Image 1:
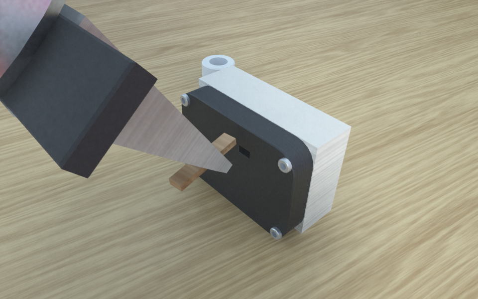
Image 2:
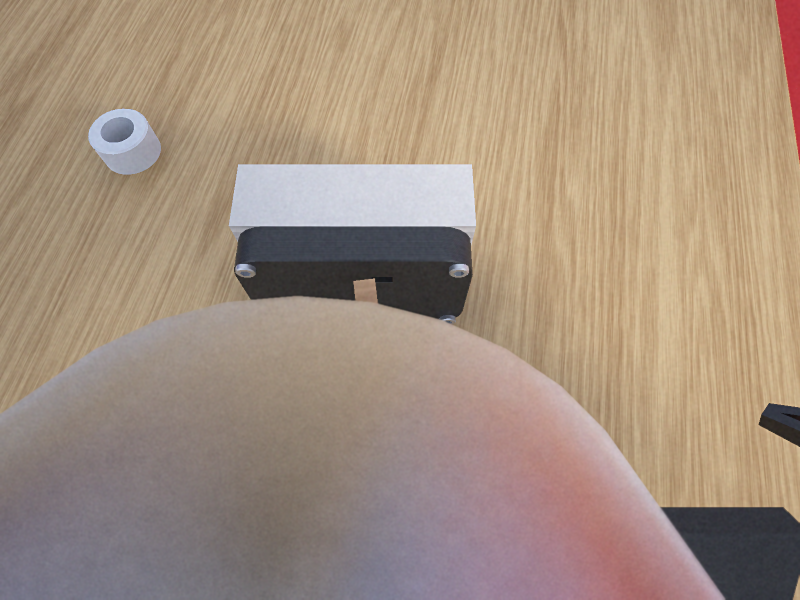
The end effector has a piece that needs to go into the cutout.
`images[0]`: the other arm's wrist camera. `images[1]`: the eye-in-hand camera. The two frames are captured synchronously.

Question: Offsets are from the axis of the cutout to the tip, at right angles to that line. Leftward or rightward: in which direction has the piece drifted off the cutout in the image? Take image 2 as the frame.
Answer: Leftward

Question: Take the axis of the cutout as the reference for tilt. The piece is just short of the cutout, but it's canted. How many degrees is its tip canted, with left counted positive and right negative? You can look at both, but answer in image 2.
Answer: +8°

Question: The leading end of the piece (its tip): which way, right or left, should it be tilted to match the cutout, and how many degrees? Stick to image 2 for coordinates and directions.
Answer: Right, 8°

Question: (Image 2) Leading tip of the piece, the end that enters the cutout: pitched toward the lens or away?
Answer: Toward the lens

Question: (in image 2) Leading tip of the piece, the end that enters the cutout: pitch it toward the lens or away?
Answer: Away

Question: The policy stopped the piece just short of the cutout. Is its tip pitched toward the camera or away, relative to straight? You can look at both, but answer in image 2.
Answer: Its tip is pitched toward the camera.

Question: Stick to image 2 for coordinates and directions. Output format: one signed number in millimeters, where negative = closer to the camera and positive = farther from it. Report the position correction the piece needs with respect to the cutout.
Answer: 7
